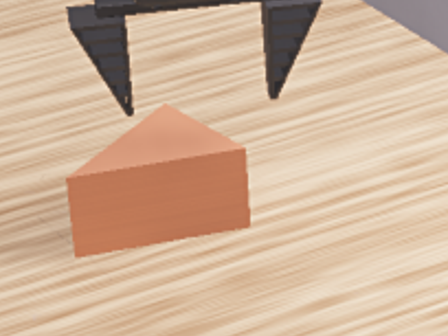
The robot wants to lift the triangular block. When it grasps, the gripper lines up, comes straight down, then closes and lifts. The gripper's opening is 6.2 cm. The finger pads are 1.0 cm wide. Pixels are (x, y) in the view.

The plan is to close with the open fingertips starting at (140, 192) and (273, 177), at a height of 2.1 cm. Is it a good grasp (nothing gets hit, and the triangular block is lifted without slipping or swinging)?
No.
